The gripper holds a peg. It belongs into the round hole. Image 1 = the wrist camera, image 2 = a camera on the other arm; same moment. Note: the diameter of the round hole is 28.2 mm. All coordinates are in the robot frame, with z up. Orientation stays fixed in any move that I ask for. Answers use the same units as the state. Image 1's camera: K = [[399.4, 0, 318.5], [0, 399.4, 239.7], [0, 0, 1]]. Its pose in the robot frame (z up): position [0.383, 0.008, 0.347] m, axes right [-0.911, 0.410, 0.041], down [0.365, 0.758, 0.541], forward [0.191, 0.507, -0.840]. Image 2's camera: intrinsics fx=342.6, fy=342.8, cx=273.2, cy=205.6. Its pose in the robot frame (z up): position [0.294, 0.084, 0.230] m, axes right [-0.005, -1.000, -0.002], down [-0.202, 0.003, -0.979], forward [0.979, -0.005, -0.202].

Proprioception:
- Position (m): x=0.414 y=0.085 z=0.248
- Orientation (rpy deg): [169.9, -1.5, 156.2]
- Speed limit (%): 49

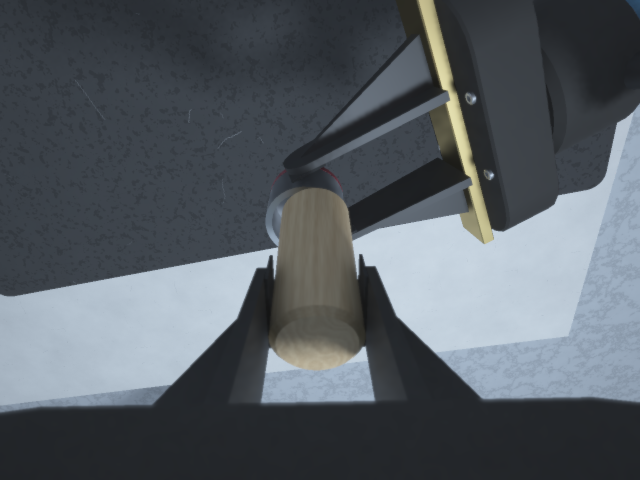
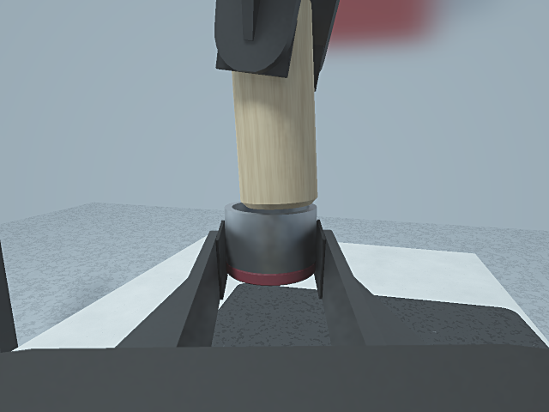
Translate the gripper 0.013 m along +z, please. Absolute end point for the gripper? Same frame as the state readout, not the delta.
x=0.414 y=0.085 z=0.261
